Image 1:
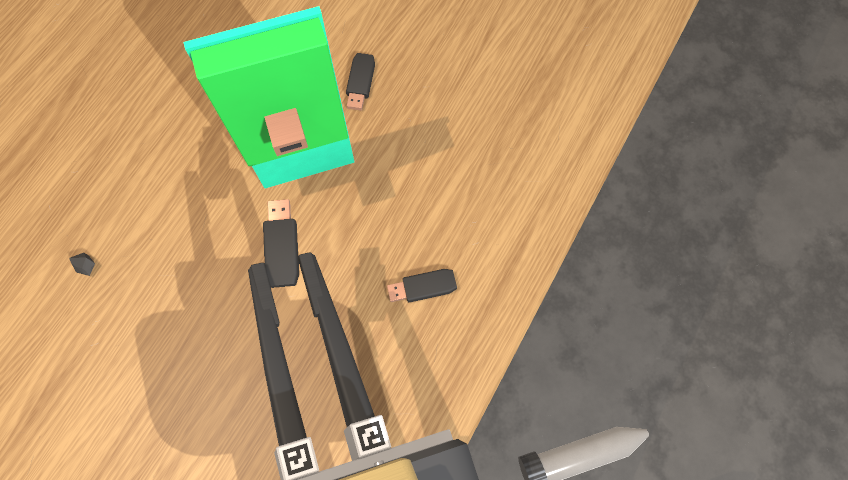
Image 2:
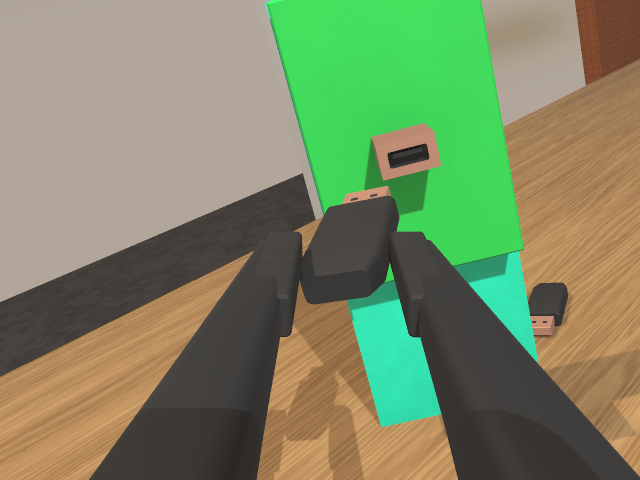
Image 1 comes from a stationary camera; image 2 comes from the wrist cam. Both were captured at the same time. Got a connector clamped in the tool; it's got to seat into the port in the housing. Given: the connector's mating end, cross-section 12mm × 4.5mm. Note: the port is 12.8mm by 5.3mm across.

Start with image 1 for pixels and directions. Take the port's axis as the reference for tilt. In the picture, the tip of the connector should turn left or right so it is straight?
left

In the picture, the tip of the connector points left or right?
right

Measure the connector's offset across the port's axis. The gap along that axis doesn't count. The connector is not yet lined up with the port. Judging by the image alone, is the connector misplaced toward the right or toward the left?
Toward the left

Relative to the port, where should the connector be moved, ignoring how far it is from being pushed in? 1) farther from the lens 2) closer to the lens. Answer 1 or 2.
2

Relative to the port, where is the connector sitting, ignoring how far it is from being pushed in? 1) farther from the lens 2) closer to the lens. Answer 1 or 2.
1

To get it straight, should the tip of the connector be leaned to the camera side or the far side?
Lean it 6° to the far side.

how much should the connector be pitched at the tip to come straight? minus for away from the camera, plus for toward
-6°
